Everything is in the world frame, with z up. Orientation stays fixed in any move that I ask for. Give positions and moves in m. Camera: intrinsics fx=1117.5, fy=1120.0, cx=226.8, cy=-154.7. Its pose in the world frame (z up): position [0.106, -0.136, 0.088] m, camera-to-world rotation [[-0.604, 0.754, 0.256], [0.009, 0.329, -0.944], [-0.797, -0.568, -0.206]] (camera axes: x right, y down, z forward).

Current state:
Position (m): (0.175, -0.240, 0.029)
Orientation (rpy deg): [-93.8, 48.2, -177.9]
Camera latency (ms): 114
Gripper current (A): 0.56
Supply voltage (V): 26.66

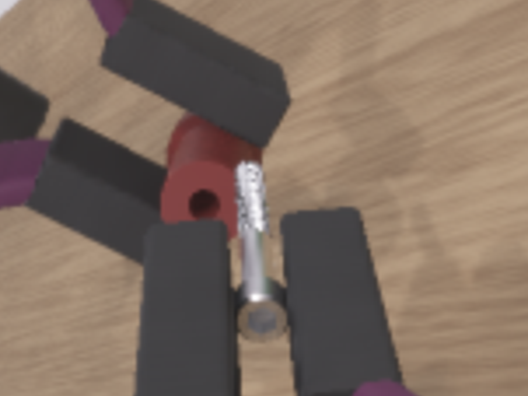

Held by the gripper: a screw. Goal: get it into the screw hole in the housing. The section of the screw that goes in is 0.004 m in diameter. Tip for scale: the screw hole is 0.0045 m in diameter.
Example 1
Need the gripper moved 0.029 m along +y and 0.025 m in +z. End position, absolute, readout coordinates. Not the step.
(0.175, -0.211, 0.054)

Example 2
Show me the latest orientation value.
[-93.8, 48.2, -177.9]

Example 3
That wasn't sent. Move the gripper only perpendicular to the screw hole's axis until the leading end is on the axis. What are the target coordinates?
(0.183, -0.239, 0.031)
